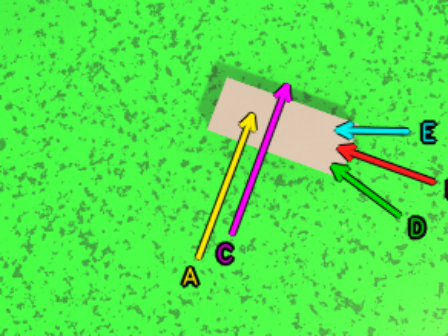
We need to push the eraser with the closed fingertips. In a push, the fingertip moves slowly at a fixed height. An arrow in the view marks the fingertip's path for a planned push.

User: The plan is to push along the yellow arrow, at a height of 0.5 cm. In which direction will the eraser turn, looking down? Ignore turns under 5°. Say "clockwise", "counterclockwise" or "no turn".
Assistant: clockwise
